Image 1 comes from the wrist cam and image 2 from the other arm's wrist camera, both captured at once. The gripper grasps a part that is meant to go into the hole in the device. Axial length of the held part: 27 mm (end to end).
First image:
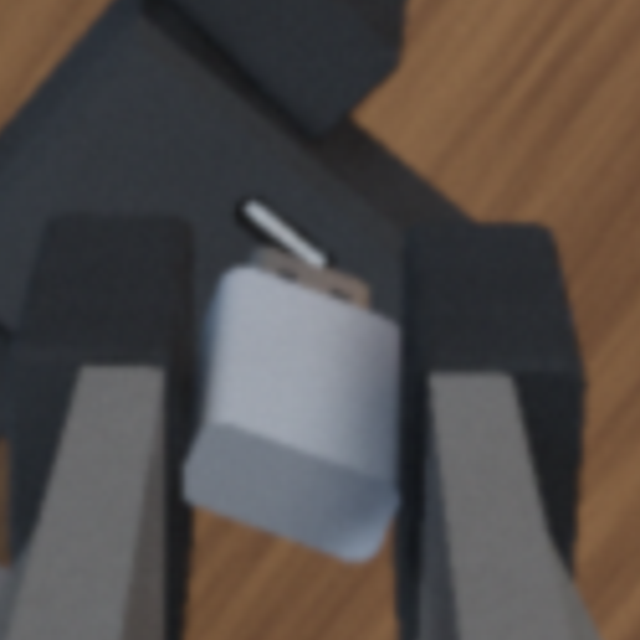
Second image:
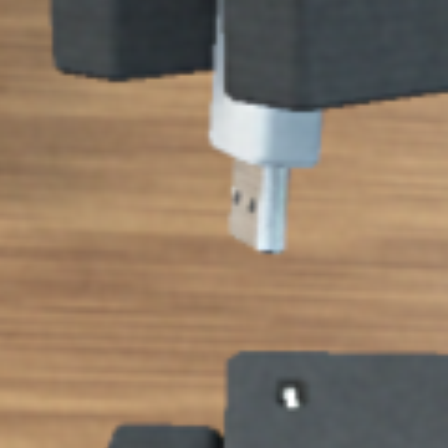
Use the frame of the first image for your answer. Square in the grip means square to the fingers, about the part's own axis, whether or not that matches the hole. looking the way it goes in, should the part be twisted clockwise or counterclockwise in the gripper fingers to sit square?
counterclockwise
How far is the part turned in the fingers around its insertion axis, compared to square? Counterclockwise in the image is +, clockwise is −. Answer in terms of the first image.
-20°
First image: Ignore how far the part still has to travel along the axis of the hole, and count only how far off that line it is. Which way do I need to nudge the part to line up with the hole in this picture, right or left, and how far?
Left, 1.7 mm
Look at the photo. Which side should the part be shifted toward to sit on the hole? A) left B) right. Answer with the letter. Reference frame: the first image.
A
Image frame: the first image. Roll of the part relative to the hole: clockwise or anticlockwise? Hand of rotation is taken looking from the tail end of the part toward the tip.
anticlockwise
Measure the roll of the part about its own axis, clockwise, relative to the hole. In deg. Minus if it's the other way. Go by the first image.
-19
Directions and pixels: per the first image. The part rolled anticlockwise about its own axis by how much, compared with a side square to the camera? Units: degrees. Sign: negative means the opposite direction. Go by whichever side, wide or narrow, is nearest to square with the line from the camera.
-17
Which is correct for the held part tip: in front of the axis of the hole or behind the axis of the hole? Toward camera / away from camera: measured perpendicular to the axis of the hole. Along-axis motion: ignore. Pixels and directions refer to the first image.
in front
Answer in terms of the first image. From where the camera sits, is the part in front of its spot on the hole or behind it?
in front
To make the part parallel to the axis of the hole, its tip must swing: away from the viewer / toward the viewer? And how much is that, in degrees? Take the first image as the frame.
away, 4°
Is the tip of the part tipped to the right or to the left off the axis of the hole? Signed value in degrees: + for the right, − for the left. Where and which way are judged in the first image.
1
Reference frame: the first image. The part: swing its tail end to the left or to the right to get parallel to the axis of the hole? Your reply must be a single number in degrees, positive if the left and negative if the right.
-1
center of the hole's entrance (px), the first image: (285, 239)
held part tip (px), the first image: (308, 278)
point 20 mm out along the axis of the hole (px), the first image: (277, 362)
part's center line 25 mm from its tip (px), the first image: (290, 477)
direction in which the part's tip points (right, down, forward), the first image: [0.04, -0.48, 0.88]
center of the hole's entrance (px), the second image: (291, 391)
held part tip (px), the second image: (256, 244)
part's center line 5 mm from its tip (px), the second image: (261, 181)
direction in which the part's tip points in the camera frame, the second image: [-0.09, 0.94, 0.32]
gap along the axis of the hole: 12.2 mm
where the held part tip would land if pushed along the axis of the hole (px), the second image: (254, 391)
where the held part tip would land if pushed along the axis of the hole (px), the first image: (312, 208)
